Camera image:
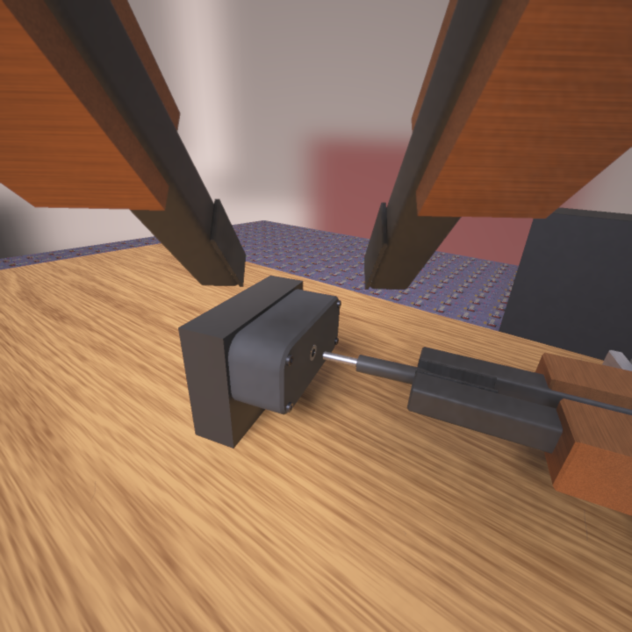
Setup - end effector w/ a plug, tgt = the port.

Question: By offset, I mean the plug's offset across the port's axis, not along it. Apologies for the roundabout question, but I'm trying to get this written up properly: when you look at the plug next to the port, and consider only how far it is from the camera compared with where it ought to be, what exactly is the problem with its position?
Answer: It's too far from the camera
